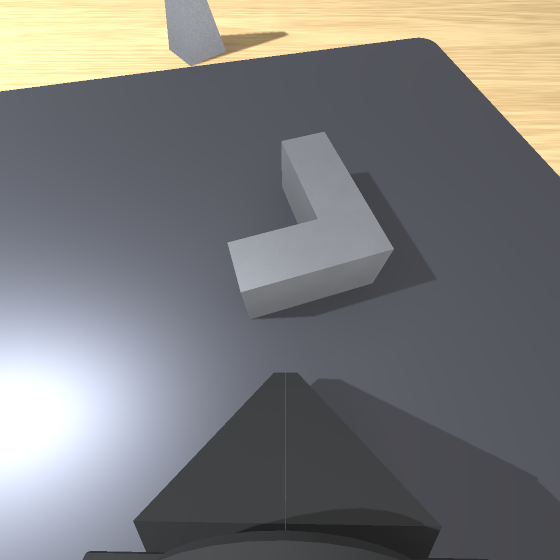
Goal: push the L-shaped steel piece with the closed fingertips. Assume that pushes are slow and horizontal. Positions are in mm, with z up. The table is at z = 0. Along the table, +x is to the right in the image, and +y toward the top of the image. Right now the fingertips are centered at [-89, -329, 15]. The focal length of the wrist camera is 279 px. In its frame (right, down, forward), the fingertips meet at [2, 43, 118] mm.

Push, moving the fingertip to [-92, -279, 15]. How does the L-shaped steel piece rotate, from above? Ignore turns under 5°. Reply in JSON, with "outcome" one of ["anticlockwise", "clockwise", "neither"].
{"outcome": "clockwise"}

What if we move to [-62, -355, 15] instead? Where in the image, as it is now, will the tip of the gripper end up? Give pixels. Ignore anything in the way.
[355, 453]
